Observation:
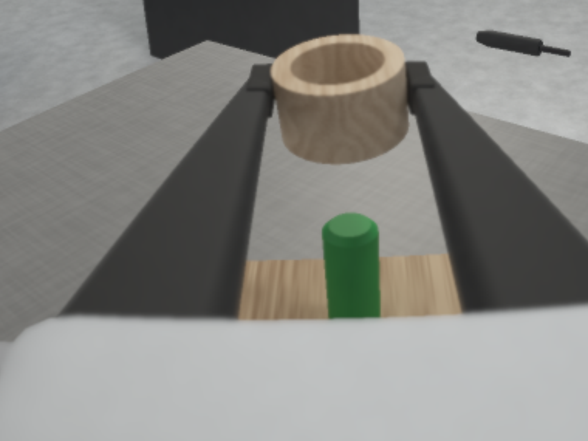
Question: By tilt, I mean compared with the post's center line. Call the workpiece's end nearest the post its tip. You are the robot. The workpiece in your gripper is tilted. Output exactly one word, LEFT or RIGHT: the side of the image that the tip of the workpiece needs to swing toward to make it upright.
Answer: LEFT
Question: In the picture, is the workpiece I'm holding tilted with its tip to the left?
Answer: No
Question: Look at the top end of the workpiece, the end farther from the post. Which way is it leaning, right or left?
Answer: Left
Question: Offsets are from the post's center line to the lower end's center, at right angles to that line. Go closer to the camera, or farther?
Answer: Closer.
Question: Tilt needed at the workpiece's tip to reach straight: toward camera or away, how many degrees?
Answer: Toward, 4°
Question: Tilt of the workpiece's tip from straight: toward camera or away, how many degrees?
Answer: Away, 4°
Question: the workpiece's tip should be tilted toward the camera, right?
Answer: yes
